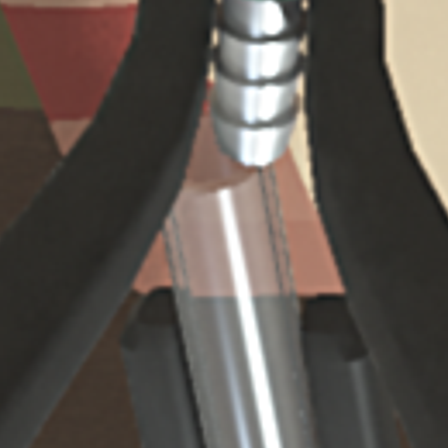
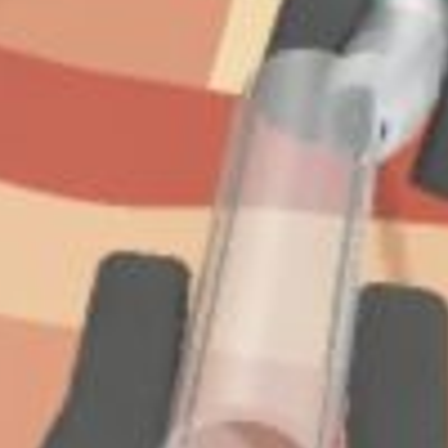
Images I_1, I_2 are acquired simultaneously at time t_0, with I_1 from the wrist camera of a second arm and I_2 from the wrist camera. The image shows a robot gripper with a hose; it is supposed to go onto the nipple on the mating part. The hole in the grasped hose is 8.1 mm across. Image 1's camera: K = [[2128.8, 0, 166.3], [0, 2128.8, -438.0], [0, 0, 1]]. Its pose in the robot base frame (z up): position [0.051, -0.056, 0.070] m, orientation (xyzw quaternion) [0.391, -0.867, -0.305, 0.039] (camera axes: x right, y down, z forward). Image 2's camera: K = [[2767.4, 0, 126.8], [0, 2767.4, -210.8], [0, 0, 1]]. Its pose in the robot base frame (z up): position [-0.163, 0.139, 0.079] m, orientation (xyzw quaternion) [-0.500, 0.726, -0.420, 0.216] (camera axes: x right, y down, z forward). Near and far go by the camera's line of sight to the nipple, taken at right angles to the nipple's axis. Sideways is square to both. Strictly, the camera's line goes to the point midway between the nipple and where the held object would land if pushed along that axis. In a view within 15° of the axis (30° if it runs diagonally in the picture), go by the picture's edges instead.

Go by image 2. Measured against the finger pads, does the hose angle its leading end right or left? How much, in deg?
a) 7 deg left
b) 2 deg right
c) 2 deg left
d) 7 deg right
b

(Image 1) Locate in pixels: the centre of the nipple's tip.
(251, 139)

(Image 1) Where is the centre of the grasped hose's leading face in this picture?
(207, 147)

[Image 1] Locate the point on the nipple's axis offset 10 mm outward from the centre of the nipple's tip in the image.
(244, 235)

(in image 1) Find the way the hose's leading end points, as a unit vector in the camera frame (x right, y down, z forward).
[-0.16, -0.89, -0.42]

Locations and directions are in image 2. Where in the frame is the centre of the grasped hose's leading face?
(310, 109)

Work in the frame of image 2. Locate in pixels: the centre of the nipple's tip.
(360, 124)

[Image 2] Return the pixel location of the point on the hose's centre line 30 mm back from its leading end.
(264, 366)

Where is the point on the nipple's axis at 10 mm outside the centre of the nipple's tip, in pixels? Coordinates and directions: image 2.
(322, 188)

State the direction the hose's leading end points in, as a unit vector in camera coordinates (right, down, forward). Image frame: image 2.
[0.15, -0.42, 0.90]

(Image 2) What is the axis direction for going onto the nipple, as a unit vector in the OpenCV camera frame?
[0.33, -0.32, 0.89]

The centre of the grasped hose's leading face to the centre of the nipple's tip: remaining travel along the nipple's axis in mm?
1.1 mm

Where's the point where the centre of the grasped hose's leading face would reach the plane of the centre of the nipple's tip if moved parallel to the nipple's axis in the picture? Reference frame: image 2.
(314, 103)

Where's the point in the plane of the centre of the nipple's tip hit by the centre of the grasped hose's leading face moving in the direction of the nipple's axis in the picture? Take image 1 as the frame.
(208, 137)

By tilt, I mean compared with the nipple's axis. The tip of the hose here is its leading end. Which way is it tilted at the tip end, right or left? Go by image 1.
left
